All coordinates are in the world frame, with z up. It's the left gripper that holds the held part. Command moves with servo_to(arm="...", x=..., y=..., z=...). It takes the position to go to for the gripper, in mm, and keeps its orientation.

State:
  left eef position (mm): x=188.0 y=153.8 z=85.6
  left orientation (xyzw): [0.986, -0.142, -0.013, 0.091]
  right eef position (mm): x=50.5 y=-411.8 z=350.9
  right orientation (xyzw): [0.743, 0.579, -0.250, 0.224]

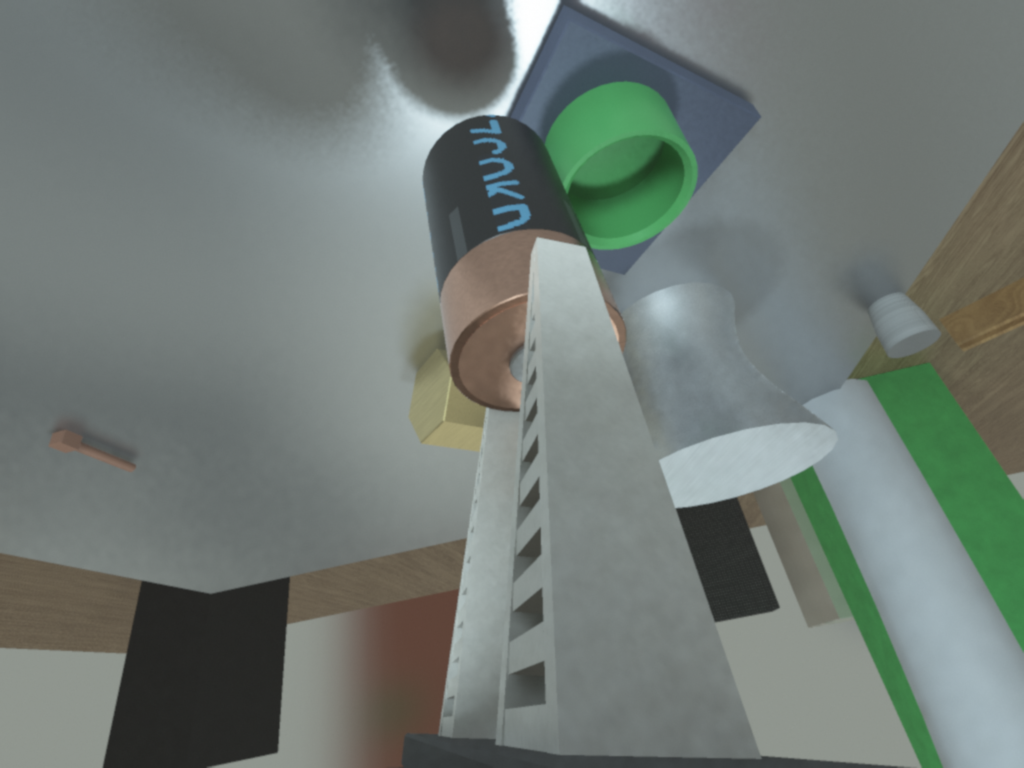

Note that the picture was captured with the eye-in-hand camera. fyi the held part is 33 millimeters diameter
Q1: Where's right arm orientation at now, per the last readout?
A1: [0.743, 0.579, -0.250, 0.224]

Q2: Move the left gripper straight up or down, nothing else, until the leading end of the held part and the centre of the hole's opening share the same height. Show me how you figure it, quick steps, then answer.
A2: Now at x=188.0 y=153.8 z=85.6
Move by x=0.0 y=0.0 z=-4.2
x: 188.0 + 0.0 = 188.0
y: 153.8 + 0.0 = 153.8
z: 85.6 - 4.2 = 81.4
Answer: servo_to(arm="left", x=188.0, y=153.8, z=81.4)
